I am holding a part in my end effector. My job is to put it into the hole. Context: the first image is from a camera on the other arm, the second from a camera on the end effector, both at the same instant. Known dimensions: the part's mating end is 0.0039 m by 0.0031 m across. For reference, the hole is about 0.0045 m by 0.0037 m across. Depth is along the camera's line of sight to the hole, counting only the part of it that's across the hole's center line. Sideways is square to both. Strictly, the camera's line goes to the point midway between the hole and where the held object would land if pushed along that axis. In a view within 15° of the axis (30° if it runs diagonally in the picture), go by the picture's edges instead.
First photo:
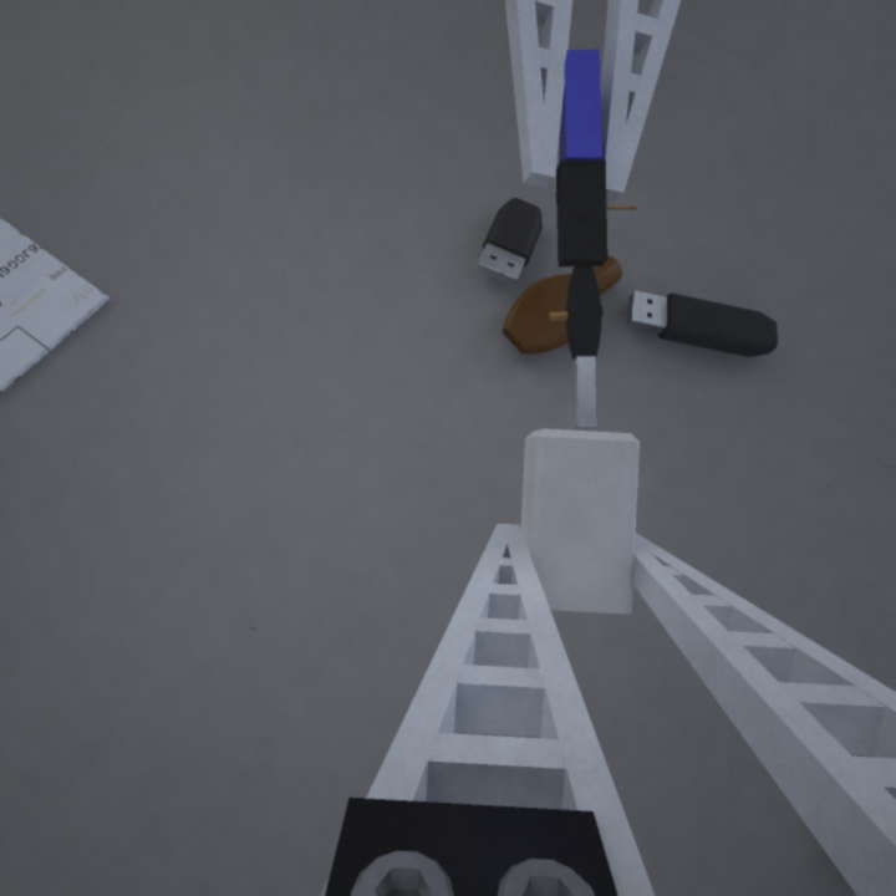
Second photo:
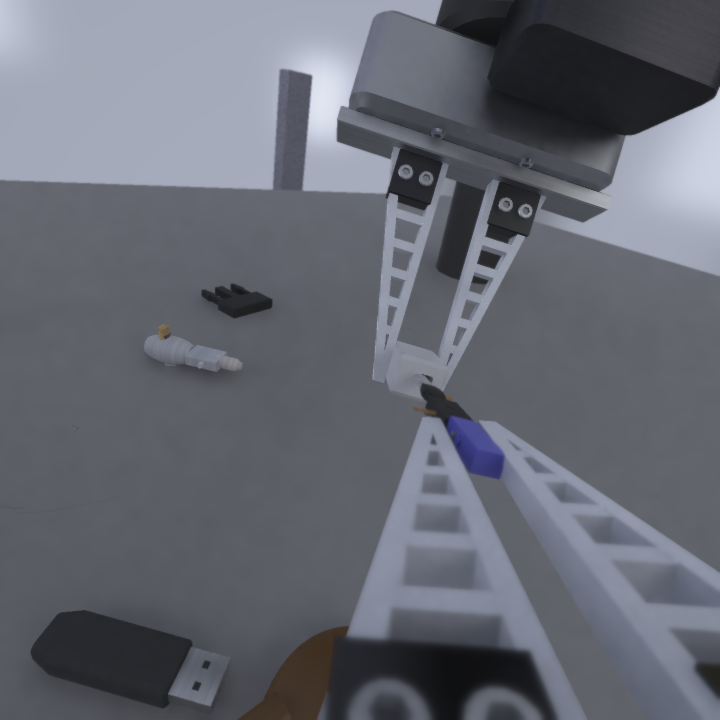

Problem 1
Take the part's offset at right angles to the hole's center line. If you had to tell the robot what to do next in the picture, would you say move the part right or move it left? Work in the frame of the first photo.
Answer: I'd say move it left.
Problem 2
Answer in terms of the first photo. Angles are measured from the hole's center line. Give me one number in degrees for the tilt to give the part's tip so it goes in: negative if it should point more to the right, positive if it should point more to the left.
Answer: +4°
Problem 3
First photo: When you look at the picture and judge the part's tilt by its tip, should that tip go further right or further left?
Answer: The tip should go further left.
